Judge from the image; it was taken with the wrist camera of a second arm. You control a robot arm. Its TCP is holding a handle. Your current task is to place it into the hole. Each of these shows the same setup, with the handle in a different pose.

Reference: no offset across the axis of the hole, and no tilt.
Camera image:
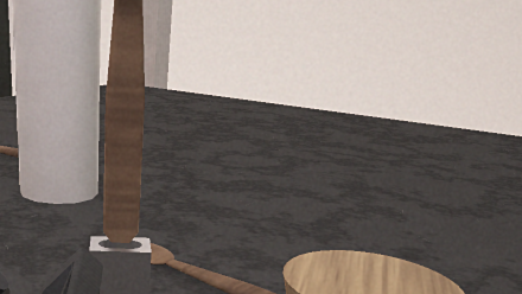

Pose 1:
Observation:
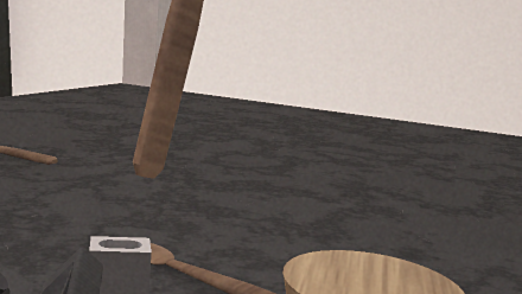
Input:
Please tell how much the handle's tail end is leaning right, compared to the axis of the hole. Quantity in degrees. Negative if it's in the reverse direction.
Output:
+11.1

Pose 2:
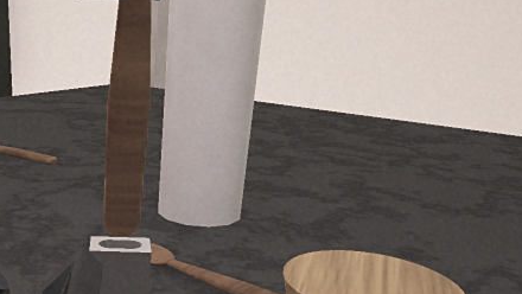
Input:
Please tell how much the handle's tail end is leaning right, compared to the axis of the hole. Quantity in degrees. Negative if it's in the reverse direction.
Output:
+1.2

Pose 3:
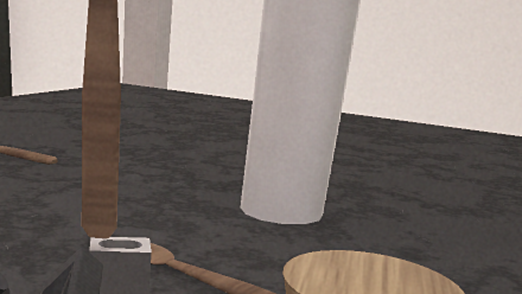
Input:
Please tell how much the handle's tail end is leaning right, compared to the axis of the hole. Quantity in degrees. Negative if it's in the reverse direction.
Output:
0.0

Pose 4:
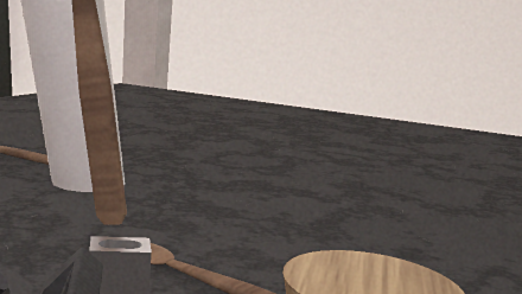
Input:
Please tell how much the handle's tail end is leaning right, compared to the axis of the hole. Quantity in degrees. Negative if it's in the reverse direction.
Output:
-9.0

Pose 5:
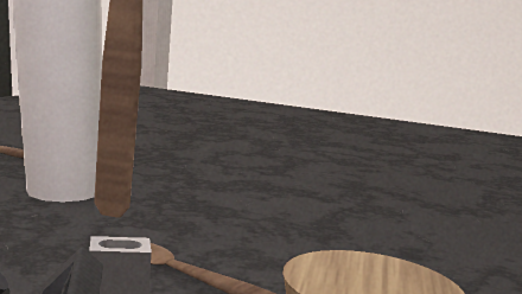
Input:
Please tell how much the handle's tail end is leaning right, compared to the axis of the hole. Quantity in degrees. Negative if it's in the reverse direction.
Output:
+2.5

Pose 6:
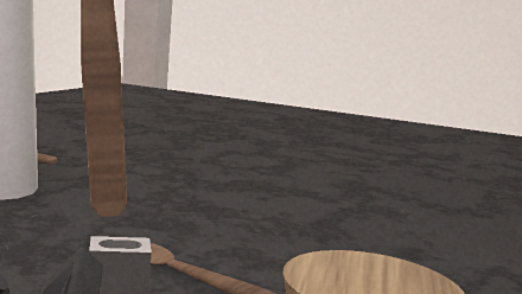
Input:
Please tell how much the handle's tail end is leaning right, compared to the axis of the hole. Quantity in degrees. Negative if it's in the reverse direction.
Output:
-4.7

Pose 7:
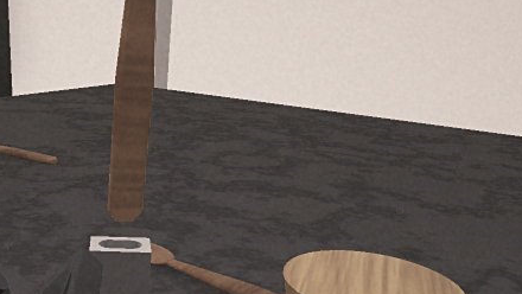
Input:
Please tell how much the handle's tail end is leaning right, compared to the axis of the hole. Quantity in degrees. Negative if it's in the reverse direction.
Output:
+2.1
